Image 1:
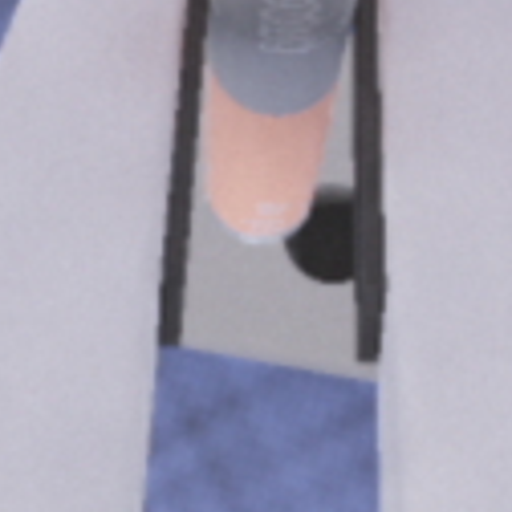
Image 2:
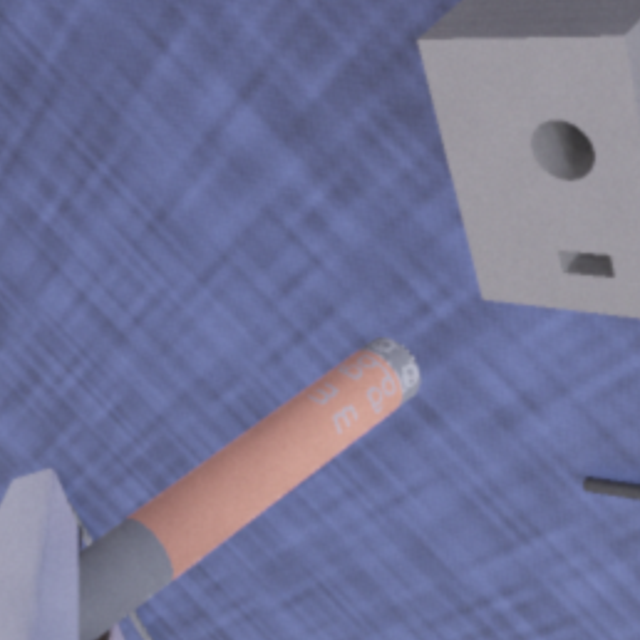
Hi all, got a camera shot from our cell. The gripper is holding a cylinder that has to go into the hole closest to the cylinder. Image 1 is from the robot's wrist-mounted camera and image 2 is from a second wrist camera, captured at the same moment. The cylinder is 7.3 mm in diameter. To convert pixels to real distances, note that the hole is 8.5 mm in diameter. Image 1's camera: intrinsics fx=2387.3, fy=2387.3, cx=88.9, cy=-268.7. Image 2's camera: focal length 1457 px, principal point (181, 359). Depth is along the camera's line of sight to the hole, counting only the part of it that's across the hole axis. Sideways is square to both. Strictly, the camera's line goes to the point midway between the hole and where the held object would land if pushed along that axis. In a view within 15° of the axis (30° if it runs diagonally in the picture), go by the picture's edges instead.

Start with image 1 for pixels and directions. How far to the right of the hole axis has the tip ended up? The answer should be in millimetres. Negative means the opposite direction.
-2.5
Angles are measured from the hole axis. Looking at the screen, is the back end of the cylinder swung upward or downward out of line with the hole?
upward
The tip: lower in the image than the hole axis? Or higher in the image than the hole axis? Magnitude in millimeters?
lower, 0.7 mm
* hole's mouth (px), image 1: (332, 233)
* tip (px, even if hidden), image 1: (258, 192)
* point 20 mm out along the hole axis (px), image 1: (316, 211)
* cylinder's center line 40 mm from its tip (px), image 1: (276, 36)
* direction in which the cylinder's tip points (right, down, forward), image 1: [0.04, 0.38, 0.92]
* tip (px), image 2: (398, 363)
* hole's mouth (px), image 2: (562, 150)
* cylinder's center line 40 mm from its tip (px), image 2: (125, 567)
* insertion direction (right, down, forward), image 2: [0.60, -0.58, 0.55]
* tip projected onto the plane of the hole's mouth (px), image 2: (574, 167)
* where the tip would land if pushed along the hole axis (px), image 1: (303, 241)
